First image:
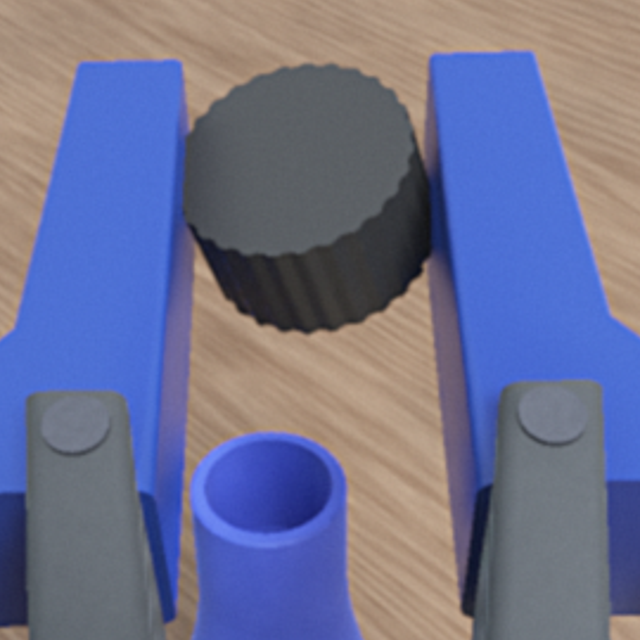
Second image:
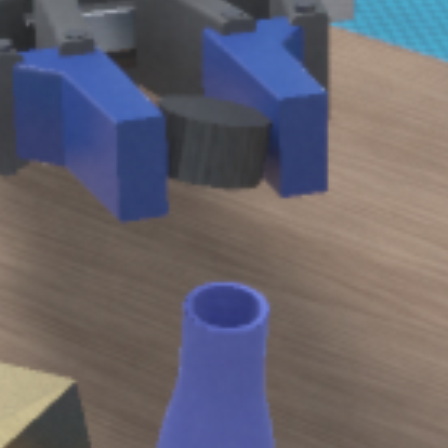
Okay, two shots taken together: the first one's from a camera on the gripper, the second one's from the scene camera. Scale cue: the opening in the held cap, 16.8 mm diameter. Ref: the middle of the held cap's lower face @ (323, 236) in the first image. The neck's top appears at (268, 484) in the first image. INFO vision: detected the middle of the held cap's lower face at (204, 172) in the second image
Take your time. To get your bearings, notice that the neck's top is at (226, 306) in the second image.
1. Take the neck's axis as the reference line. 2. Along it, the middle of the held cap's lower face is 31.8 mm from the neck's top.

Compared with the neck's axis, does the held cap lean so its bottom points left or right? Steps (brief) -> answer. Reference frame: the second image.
Bottom at (204, 172)
10 mm back along its center line: (214, 119)
If it were straight, that would be at (207, 126)
The difference has a component of 6.1 px right
At about 5.54 px/mm, that's 6.1 / 5.54 = 1.1 mm
Its top leans asin(1.1 / 10) = 6° that way, so its bottom points left
=> left
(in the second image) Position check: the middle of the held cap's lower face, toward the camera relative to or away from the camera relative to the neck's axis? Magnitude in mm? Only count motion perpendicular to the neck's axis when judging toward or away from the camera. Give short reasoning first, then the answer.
The second image: bottom at (204, 172), neck at (226, 306)
The first image: bottom at (323, 236), neck at (268, 484)
Let g be the gap along the axis, d the offset away from the second image's camera, and s the offset to the right in the second image
s ≈ -5.7 mm
In the second image it looks 24.2 mm out along the axis: 0.8 g + 0.6 d = 24.2
In the first image it looks 21.8 mm out along the axis: 0.7 g - 0.66 d + 0.29 s = 21.8
Solving: g = 31.7 mm, d = -1.9 mm
=> toward, 1.9 mm
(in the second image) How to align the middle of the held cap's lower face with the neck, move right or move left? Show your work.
Bottom at (204, 172), neck at (226, 306)
Gap along the axis ≈ 31.8 mm
Pushed straight on, it lands at (195, 310)
Its miss has a component of 30.2 px left
Scale that way ≈ 5.27 px/mm
Offset = 30.2 / 5.27 = 5.7 mm
=> right
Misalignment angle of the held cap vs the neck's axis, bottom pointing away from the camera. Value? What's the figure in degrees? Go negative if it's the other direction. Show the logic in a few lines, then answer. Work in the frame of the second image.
If it were straight, the held cap would be seen about 56° from end-on
It's seen about 76° from end-on
Its top leans 76 - 56 = 20° away from the camera, so its bottom points toward the camera
=> -20
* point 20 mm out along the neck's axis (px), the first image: (261, 336)
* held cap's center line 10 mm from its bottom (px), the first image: (296, 167)
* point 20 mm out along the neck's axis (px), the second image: (232, 220)
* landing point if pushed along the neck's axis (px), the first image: (327, 485)
